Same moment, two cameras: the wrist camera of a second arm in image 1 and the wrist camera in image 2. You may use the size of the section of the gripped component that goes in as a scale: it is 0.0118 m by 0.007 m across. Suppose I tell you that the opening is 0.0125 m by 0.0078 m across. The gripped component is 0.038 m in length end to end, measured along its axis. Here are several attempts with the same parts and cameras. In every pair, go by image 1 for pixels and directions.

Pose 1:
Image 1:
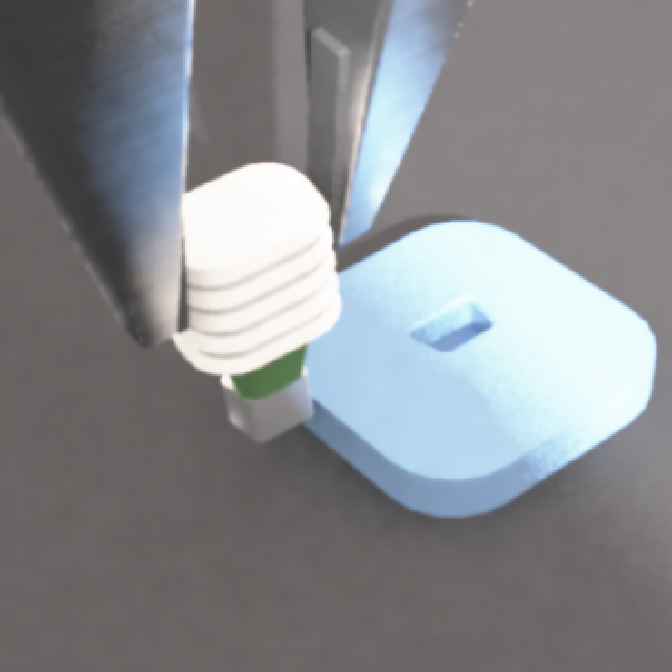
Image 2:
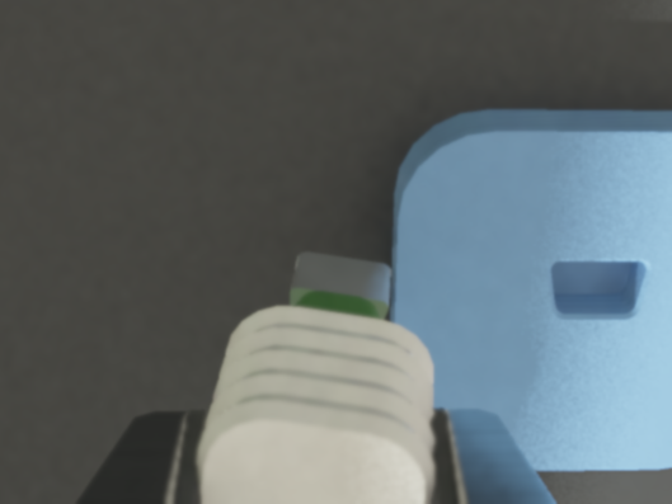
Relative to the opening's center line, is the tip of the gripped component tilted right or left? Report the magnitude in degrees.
Right, 2°
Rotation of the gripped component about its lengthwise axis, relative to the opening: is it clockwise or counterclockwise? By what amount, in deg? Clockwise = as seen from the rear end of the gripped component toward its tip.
Clockwise, 7°
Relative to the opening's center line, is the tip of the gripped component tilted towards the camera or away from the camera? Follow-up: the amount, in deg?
Away, 5°
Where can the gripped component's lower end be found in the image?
[275, 416]
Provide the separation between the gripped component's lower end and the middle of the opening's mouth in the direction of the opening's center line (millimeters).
0.7 mm

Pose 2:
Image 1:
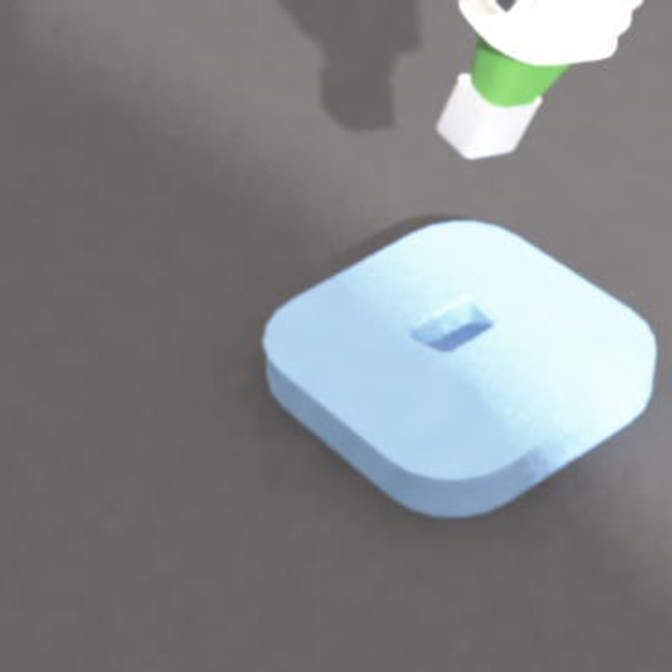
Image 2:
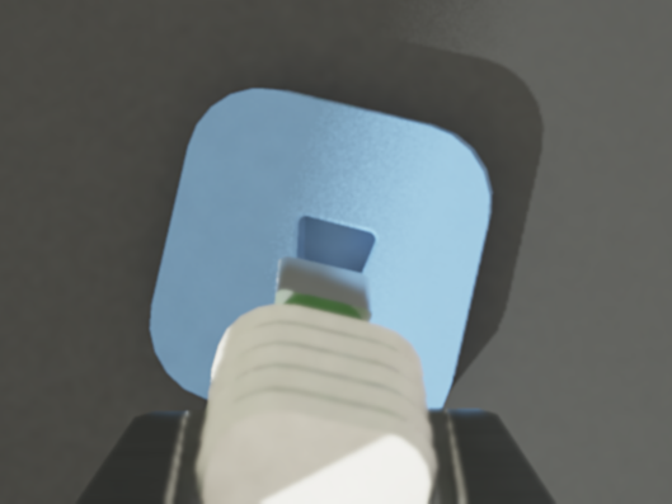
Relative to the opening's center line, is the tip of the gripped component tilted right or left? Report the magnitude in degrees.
Left, 23°
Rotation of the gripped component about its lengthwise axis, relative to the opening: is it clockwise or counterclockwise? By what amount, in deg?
Clockwise, 5°
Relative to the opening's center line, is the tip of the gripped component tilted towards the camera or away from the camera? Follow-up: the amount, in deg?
Away, 2°
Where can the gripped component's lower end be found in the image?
[477, 138]
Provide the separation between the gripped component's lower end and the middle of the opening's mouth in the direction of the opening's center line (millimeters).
31.4 mm

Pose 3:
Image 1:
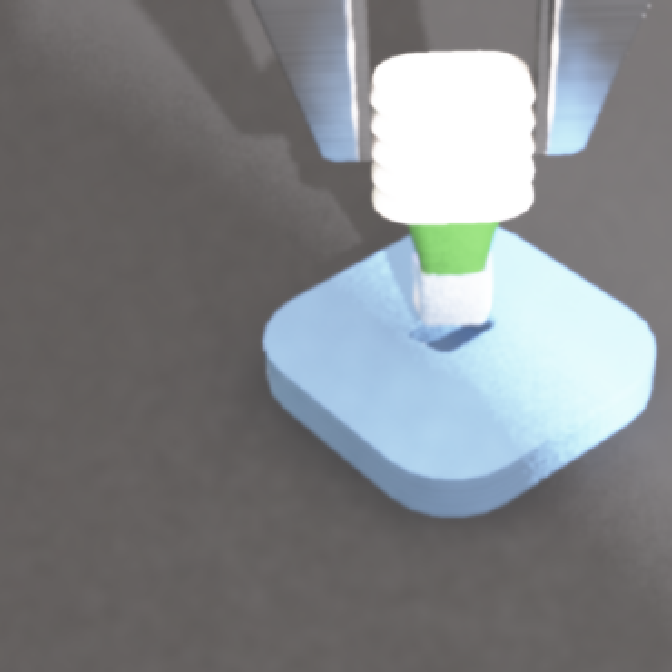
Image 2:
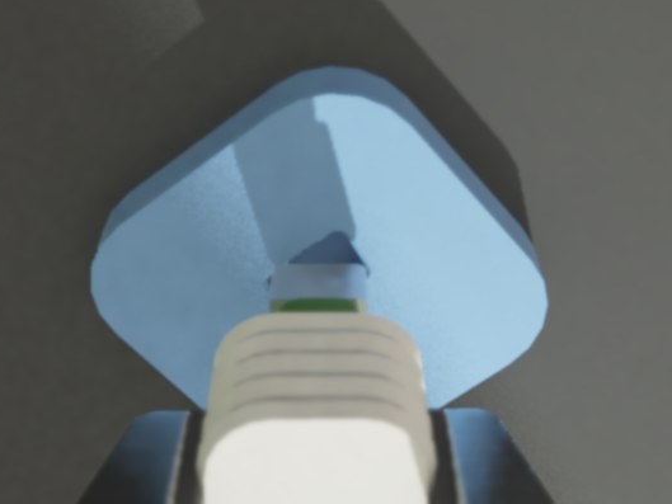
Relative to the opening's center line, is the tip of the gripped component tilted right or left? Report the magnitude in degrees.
0°
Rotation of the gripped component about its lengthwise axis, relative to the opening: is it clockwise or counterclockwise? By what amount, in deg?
Clockwise, 40°
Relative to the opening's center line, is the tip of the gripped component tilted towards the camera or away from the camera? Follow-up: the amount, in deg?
Towards, 8°
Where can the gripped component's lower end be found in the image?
[453, 313]
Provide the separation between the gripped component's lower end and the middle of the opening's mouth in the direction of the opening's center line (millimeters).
2.5 mm

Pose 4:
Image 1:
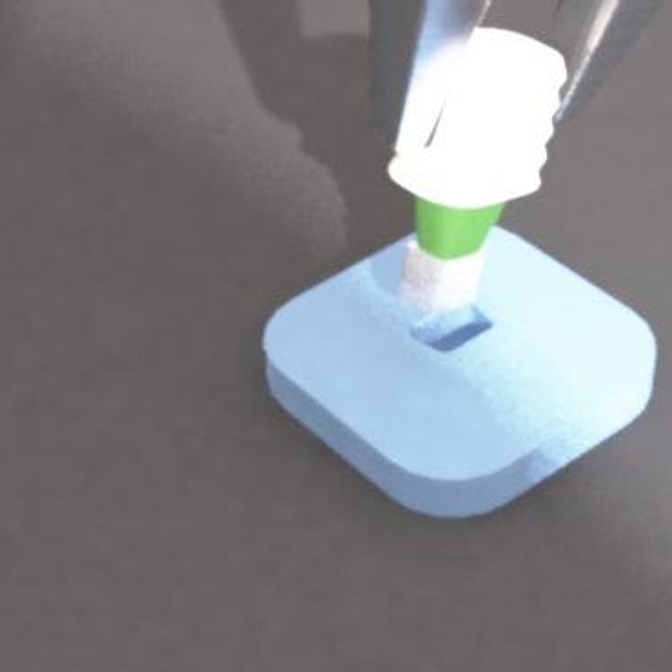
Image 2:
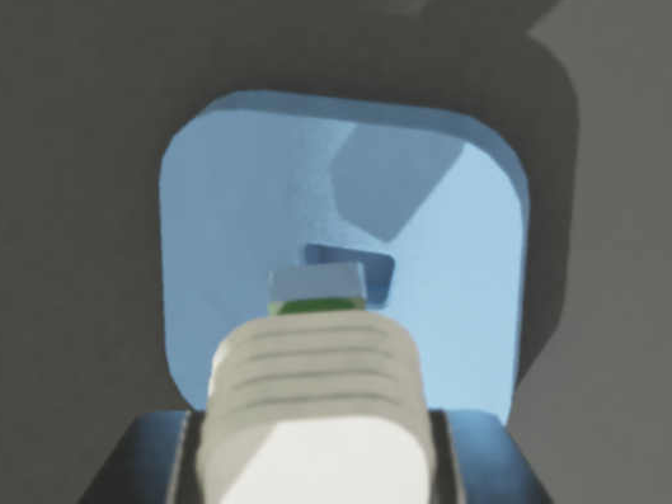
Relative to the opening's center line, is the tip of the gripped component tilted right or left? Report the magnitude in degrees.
Left, 12°
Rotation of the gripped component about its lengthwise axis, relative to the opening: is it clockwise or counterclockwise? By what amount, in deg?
Counterclockwise, 4°
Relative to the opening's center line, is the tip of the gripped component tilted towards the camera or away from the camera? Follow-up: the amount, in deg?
Towards, 11°
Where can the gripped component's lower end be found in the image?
[437, 298]
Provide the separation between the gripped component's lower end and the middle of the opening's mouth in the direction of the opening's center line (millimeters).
5.8 mm

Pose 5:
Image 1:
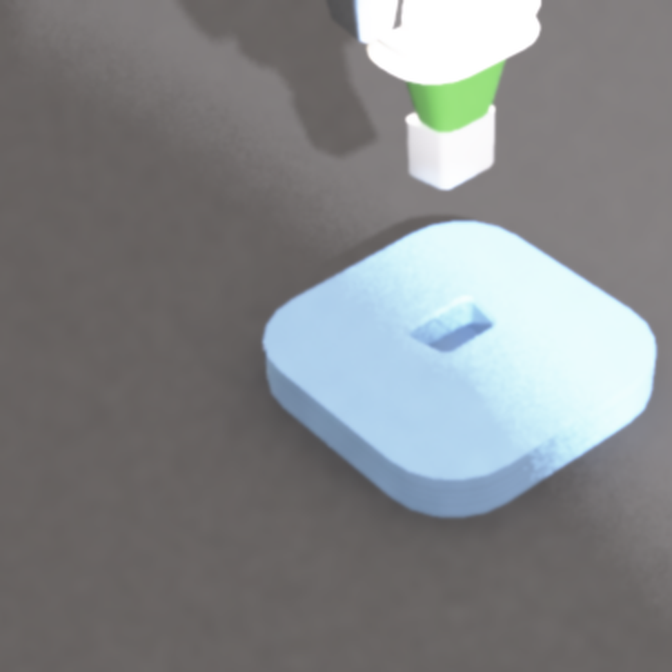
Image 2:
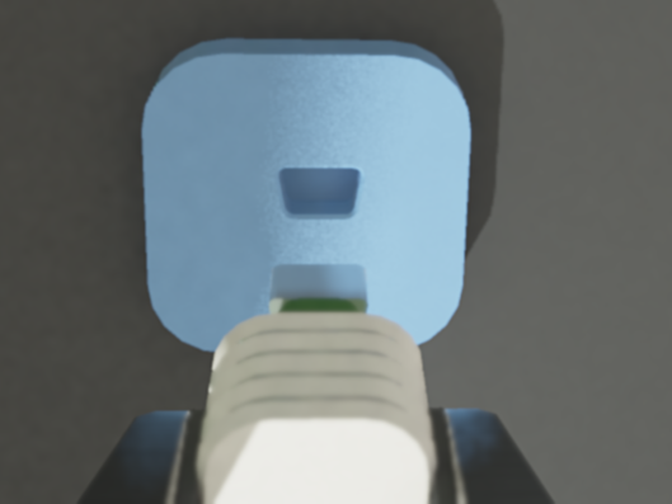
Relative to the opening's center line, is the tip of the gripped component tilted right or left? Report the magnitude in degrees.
0°
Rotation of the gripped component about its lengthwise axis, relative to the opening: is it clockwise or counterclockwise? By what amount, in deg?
0°
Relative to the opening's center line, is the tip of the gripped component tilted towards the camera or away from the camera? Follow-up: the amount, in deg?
0°
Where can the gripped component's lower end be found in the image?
[453, 167]
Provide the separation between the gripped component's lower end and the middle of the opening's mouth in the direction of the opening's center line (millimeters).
28.9 mm
